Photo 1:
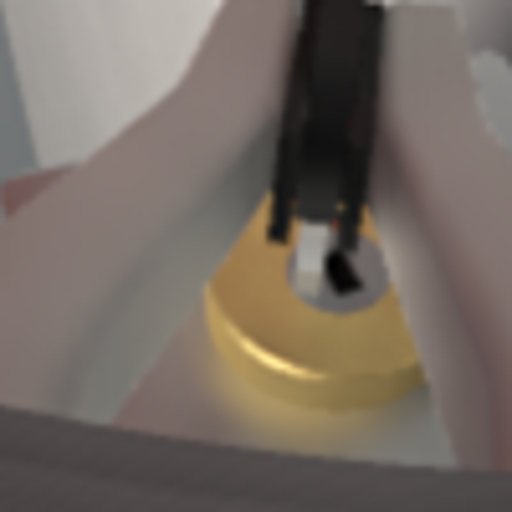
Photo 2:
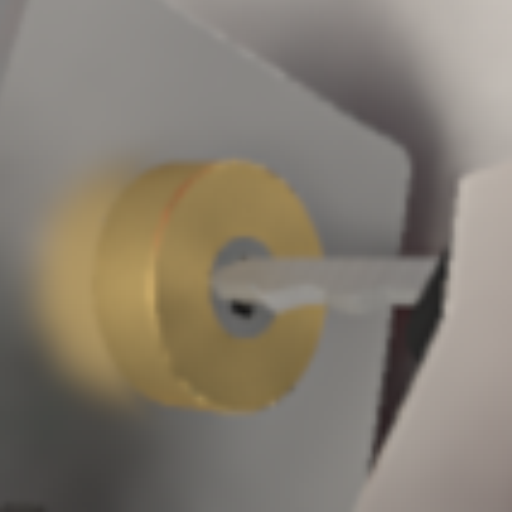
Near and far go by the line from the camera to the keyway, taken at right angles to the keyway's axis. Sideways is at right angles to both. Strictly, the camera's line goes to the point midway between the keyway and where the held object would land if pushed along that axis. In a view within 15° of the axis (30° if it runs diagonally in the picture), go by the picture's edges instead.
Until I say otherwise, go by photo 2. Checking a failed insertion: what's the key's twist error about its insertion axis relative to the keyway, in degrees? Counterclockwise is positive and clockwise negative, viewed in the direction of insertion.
-30°
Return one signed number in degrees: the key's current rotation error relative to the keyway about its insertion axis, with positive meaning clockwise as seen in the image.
30
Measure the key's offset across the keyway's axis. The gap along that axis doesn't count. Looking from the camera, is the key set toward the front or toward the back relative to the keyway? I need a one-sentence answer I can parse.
It is set toward the front.
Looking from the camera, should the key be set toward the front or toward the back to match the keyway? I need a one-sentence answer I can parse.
It should be set toward the back.
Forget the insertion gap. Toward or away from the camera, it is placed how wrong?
Too much toward the camera
